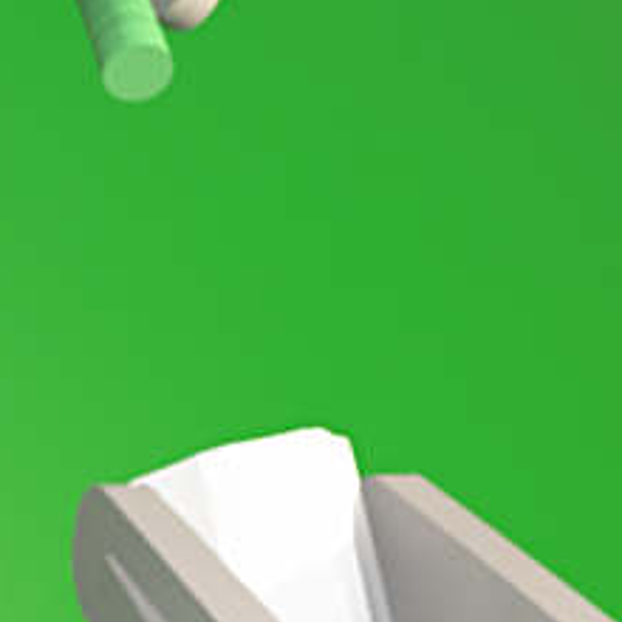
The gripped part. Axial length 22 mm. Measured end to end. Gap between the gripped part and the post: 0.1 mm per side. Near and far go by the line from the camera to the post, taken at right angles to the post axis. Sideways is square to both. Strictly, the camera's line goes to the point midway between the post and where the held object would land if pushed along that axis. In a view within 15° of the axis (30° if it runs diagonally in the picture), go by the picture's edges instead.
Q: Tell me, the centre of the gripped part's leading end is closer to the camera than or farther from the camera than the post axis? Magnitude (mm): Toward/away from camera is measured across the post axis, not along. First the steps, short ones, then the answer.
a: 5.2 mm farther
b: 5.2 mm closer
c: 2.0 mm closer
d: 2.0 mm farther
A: Leading end at (228, 469), post at (138, 72)
Gap along the axis ≈ 47.8 mm
Pushed straight on, it lands at (119, 94)
Its miss has a component of 14.7 px farther from the camera
Scale that way ≈ 7.34 px/mm
Offset = 14.7 / 7.34 = 2.0 mm
So: d

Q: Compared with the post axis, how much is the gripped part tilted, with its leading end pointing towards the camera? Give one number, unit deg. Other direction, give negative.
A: 24

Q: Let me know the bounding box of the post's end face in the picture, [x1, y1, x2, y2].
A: [103, 43, 173, 100]

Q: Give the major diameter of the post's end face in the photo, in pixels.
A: 72

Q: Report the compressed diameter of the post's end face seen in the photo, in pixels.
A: 55

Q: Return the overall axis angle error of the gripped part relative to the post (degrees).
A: 24
